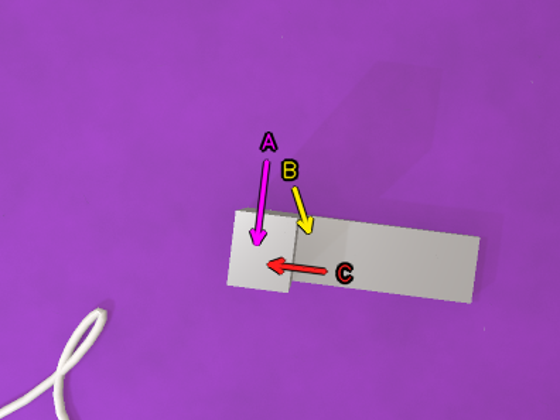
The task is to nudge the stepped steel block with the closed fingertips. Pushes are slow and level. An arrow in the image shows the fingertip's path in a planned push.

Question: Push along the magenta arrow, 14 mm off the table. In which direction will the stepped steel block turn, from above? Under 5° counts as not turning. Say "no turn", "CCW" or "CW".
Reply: CCW
